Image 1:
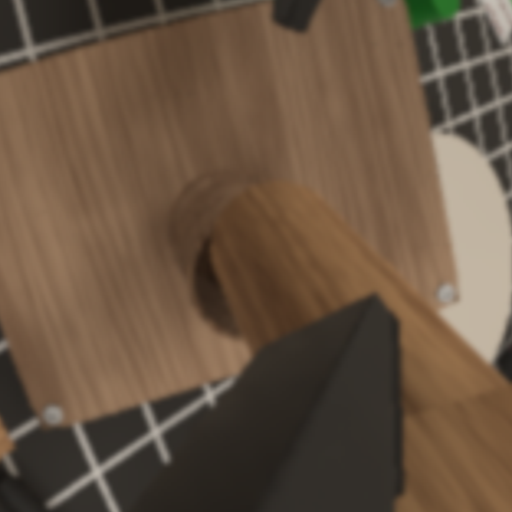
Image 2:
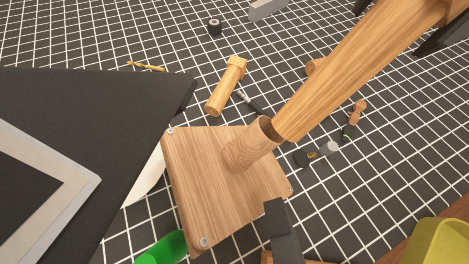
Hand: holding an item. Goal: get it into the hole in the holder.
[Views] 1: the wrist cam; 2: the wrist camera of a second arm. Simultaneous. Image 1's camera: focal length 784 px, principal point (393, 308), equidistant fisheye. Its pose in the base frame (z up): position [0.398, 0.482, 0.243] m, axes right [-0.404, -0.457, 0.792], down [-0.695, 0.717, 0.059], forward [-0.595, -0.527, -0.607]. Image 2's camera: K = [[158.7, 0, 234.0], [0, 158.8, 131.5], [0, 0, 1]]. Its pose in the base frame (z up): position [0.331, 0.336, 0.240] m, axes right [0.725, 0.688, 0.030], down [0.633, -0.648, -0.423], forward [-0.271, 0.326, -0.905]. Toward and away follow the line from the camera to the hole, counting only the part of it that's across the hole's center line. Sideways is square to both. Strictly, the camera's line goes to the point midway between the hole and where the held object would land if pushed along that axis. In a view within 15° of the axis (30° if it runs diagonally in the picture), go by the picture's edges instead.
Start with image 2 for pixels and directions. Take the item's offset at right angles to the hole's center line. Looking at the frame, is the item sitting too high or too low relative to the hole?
Too low
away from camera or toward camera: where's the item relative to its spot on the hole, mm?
toward camera, 6.5 mm
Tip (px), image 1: (275, 244)
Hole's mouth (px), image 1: (257, 276)
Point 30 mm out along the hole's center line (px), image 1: (282, 316)
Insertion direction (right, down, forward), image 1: [-0.31, -0.28, 0.91]
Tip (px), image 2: (284, 129)
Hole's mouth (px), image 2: (271, 129)
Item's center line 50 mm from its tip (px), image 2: (342, 72)
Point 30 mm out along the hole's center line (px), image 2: (299, 105)
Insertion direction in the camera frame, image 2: [-0.55, 0.55, 0.62]
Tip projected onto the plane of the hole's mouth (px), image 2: (273, 138)
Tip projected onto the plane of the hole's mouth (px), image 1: (265, 232)
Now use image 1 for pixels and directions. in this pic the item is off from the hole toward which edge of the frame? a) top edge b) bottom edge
a
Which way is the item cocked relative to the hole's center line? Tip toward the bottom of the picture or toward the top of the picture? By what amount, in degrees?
Up, 7°
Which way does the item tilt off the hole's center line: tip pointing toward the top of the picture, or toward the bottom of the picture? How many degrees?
Up, 7°
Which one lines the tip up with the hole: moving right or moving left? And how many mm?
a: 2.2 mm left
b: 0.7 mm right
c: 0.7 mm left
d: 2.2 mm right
a
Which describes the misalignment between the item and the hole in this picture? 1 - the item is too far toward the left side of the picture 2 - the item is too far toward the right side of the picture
2
